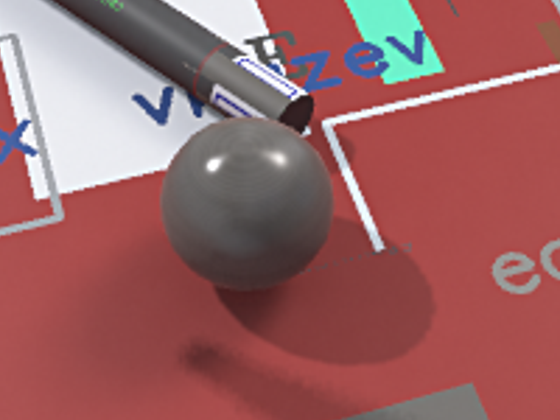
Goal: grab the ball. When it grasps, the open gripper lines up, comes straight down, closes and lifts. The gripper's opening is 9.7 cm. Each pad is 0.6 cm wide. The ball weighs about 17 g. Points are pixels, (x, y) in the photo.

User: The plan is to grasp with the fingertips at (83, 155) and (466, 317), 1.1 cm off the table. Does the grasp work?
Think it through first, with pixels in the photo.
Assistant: Way in: clear.
The fingers overlap it by 2.7 cm from their tips.
Width at the pads: 3.7 cm
Once gripped, the pads press on it head-on.
Weight: about 17 g
Center of mass: (247, 203), 0.1 cm horizontally from the middle of where it's gripped
The pads can hold that.
Answer: Yes.
